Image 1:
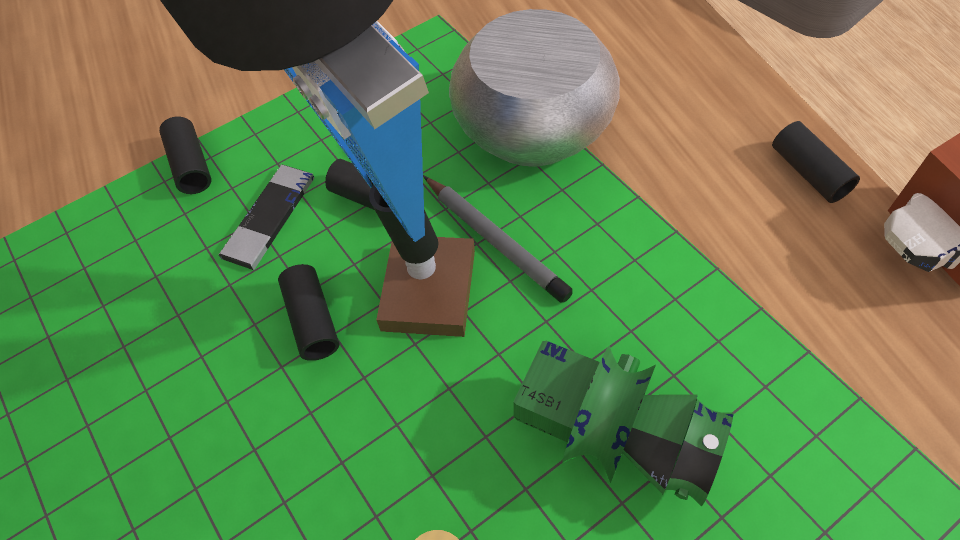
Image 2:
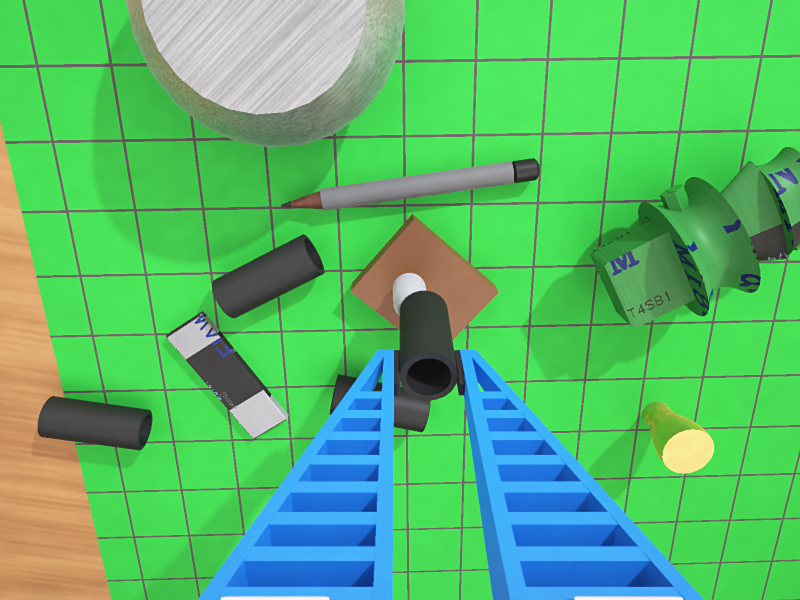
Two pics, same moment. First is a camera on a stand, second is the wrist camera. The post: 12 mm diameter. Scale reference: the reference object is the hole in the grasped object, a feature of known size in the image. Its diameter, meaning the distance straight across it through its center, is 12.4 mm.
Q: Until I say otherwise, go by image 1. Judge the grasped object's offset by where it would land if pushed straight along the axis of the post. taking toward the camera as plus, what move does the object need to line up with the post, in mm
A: -3.8 mm
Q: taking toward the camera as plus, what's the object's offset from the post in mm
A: +3.8 mm
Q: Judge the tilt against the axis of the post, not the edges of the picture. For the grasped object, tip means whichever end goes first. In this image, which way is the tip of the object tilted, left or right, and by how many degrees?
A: Right, 8 degrees
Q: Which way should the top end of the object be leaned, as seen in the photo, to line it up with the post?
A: Right
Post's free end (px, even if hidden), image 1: (415, 240)
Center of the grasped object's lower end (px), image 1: (418, 246)
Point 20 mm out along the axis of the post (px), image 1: (408, 209)
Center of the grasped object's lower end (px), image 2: (423, 311)
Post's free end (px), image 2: (411, 308)
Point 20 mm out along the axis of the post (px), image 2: (414, 331)
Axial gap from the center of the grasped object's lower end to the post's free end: 1.2 mm
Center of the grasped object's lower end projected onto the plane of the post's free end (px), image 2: (423, 310)
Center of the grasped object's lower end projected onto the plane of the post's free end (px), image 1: (418, 247)
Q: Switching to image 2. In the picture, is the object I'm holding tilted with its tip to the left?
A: No
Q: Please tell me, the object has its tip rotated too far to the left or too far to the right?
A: Too far to the right.
